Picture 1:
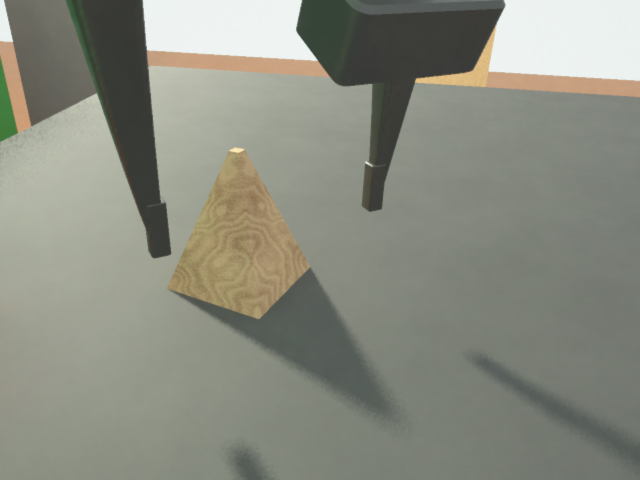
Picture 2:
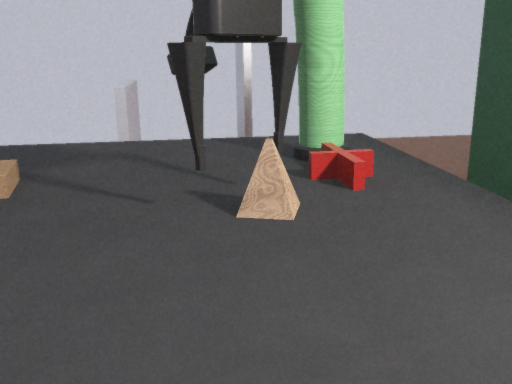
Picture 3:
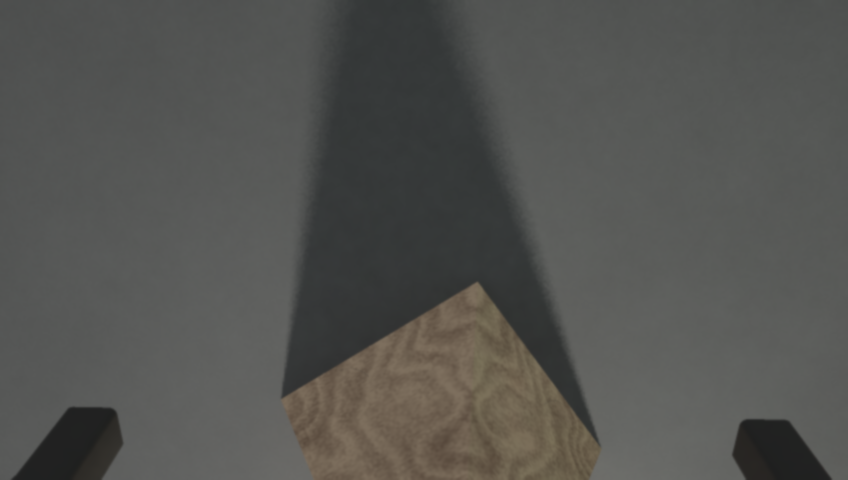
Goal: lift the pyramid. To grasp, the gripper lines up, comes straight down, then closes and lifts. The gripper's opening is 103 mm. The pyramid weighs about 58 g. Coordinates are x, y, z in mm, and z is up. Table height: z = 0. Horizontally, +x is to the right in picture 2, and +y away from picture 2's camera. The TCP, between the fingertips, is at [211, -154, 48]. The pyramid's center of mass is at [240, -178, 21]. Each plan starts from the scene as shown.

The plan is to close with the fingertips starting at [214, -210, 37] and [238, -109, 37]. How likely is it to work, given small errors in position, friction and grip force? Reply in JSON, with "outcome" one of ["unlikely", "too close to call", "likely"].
{"outcome": "too close to call"}

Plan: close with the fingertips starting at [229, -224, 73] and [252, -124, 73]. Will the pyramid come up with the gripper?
Yes

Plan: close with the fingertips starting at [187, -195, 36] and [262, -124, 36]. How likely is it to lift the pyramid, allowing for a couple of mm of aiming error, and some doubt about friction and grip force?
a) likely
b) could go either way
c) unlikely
c

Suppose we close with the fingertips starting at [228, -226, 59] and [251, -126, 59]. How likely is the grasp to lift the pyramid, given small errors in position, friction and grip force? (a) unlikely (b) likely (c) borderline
b

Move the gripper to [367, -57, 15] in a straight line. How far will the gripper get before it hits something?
About 61 mm

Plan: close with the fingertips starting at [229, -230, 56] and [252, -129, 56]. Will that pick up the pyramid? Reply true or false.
true
